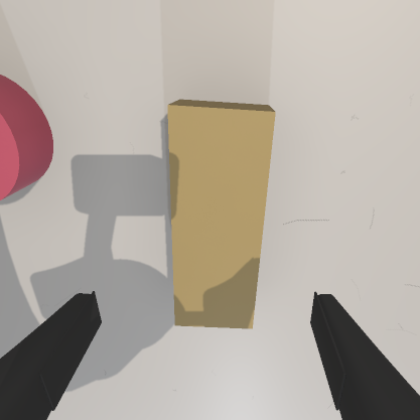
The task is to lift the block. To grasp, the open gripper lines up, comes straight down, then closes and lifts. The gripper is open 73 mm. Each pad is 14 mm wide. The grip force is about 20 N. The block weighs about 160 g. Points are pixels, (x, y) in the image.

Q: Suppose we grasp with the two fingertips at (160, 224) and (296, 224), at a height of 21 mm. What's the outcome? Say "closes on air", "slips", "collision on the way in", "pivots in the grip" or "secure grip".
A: secure grip
